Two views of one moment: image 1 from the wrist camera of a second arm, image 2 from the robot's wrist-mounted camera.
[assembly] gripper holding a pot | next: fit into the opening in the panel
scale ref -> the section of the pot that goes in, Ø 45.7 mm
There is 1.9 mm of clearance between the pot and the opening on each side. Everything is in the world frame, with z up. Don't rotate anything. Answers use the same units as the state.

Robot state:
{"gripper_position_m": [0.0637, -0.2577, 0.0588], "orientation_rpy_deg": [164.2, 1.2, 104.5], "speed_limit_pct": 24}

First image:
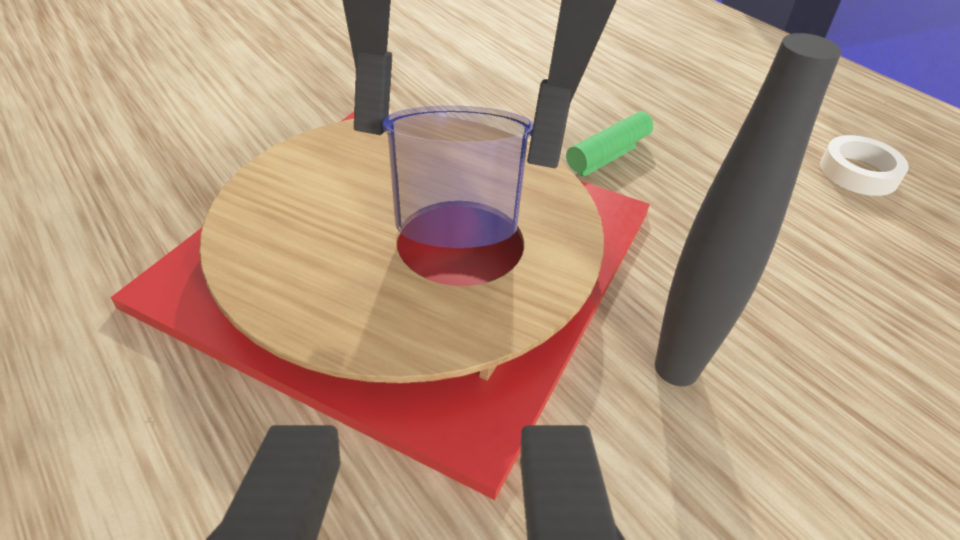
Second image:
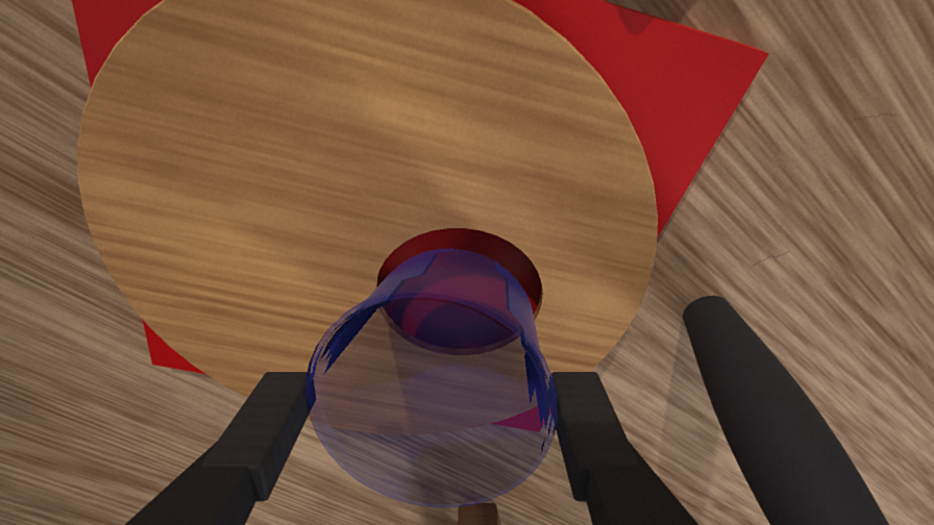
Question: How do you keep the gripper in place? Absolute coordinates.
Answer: [0.0637, -0.2577, 0.0588]
